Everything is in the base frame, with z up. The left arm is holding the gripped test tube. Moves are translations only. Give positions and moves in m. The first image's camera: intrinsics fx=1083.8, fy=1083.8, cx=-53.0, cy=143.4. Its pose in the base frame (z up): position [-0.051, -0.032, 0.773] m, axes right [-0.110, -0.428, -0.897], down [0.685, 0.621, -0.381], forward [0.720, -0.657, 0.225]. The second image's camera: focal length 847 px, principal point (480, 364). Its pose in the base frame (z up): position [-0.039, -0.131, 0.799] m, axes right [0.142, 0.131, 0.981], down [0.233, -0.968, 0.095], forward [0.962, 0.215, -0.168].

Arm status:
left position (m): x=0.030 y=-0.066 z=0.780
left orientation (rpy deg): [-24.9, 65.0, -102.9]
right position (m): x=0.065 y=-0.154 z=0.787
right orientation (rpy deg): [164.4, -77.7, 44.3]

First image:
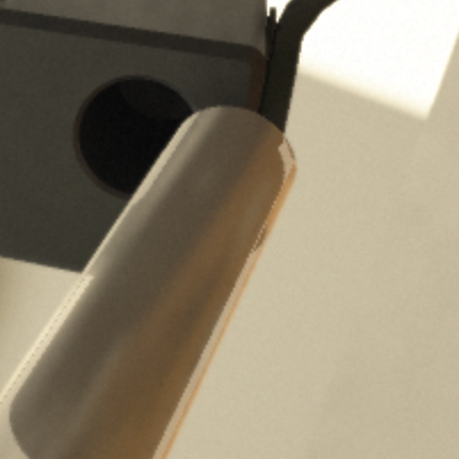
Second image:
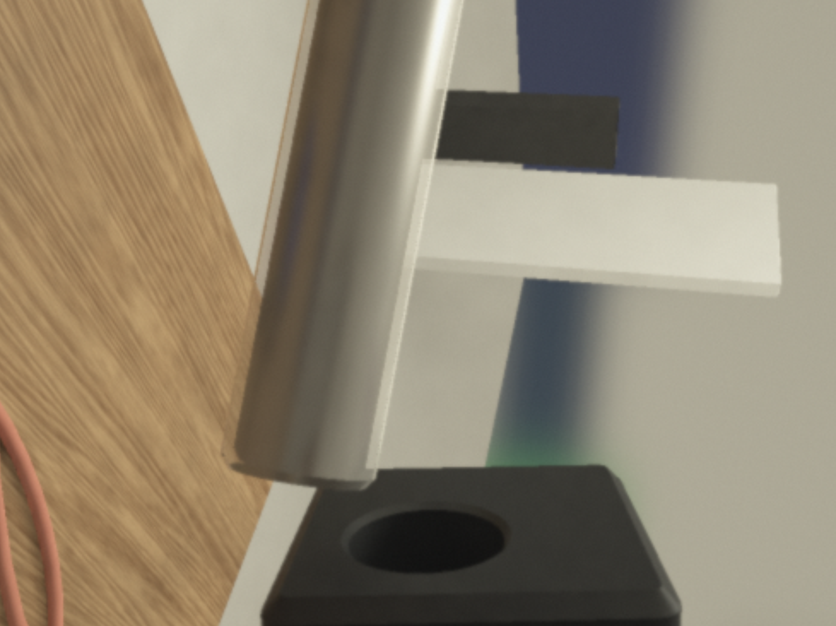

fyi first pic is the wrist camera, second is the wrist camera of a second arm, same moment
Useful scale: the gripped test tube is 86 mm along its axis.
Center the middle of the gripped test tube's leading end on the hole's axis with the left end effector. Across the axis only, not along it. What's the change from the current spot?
x=0.003 y=0.002 z=0.011
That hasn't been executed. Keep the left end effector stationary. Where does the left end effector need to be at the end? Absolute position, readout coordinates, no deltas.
x=0.030 y=-0.066 z=0.780
